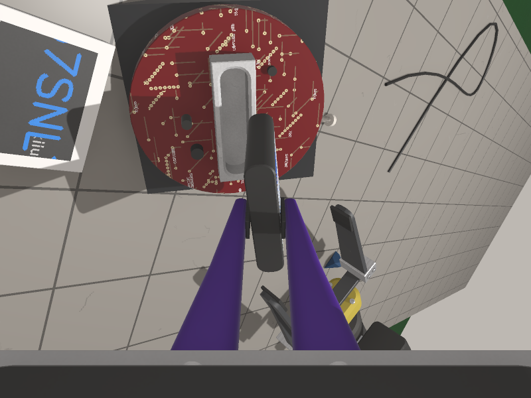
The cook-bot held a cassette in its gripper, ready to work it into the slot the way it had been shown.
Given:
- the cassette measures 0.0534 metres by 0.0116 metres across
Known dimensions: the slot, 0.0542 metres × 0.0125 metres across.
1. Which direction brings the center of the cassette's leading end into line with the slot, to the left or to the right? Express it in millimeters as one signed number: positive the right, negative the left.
-7.3

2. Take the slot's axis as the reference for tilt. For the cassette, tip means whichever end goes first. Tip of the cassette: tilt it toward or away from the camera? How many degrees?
Toward, 4.3°

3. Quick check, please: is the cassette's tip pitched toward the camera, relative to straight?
No

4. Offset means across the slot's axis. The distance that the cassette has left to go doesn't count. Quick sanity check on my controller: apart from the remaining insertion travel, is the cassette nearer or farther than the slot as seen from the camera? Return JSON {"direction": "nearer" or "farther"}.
{"direction": "farther"}

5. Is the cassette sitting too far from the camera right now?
Yes

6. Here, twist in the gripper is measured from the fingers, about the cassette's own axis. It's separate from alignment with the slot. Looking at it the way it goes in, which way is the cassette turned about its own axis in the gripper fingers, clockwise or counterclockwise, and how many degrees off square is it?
5.5° counterclockwise

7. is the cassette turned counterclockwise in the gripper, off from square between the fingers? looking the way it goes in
yes

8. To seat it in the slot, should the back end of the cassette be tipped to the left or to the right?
right

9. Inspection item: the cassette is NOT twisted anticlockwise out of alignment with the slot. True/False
False
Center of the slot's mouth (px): (236, 126)
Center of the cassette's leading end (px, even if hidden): (265, 164)
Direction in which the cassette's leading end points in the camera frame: [0.00, -0.57, 0.82]
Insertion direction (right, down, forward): [-0.19, -0.58, 0.79]
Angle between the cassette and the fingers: 0.0 degrees
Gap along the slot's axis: 7.4 mm
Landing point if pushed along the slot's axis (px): (262, 156)
